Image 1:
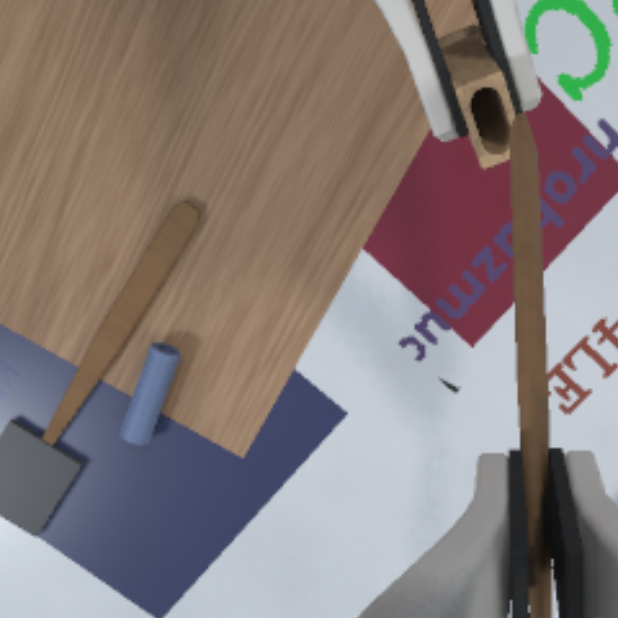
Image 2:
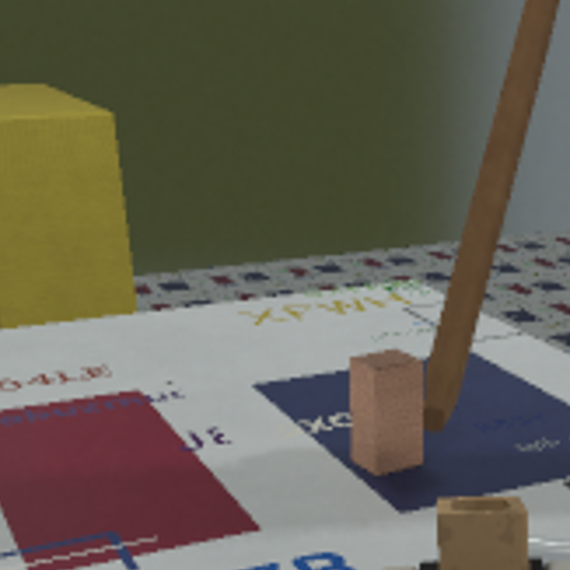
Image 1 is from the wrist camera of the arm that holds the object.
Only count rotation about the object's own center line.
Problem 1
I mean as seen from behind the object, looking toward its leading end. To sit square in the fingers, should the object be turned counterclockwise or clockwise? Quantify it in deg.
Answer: 13.7° clockwise

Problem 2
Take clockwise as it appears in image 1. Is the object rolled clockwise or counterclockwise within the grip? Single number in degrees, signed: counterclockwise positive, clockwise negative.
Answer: 13.7

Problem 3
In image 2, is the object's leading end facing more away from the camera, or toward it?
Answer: toward

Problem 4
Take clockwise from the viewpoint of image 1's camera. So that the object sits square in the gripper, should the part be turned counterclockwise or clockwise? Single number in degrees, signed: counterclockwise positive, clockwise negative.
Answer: -13.7

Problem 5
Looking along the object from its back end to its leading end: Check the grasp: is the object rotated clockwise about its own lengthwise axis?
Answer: no
